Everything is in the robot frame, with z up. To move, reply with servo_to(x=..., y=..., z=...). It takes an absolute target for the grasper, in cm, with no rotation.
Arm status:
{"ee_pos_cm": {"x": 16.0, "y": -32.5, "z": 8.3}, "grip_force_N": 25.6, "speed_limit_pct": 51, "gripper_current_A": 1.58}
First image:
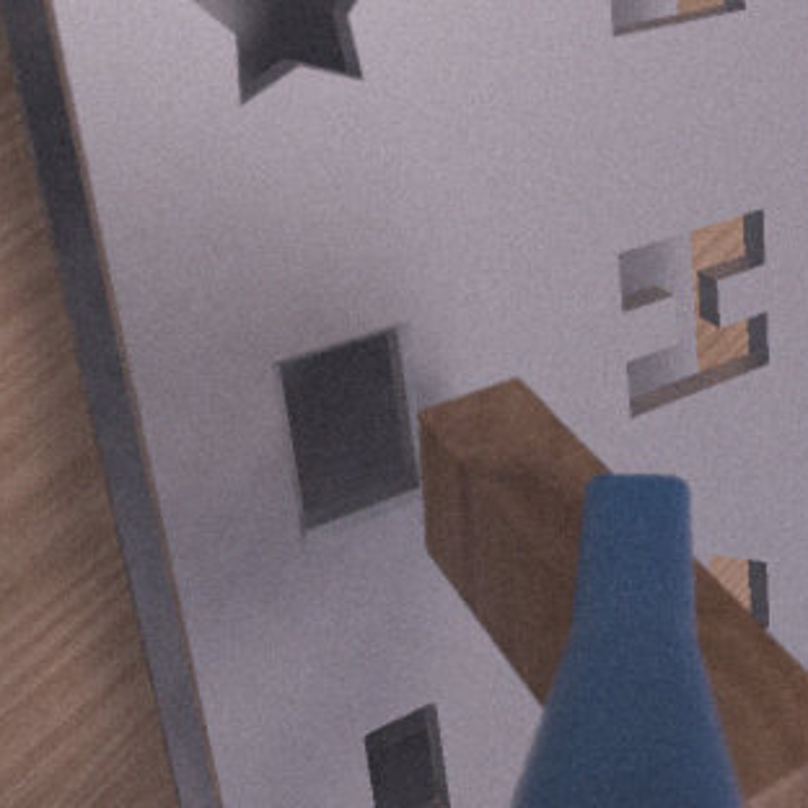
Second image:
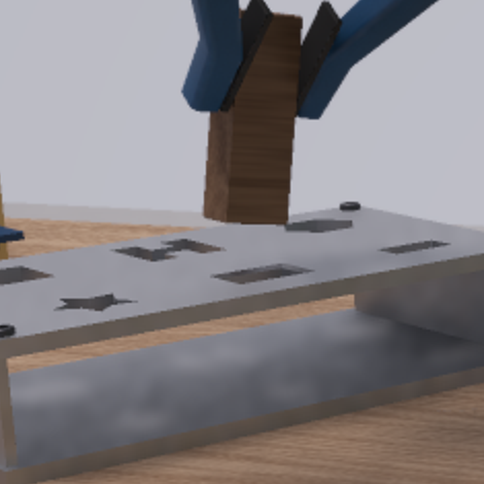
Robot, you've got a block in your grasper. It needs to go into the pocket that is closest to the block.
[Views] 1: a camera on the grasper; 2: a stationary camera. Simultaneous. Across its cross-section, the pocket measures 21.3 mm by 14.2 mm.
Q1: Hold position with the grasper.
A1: servo_to(x=16.0, y=-32.5, z=8.3)
